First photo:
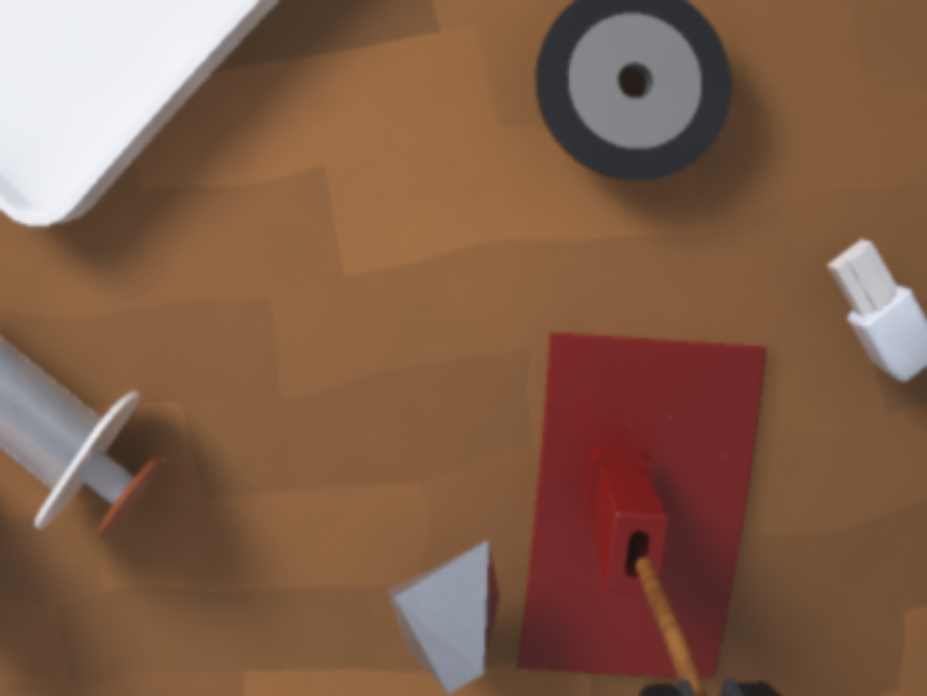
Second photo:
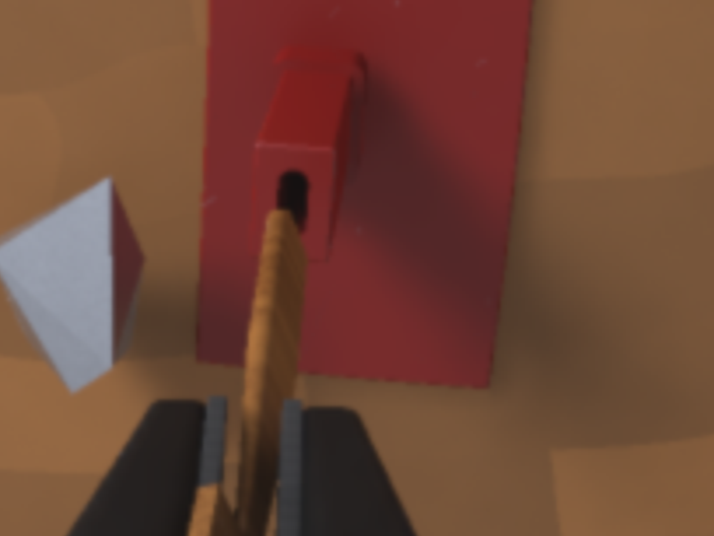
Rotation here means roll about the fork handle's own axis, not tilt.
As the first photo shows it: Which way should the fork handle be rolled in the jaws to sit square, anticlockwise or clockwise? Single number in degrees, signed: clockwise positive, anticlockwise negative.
25
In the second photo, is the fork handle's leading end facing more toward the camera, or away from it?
Away
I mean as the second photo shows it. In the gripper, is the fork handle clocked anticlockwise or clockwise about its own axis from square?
Anticlockwise
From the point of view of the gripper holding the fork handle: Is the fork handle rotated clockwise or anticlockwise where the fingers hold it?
Anticlockwise
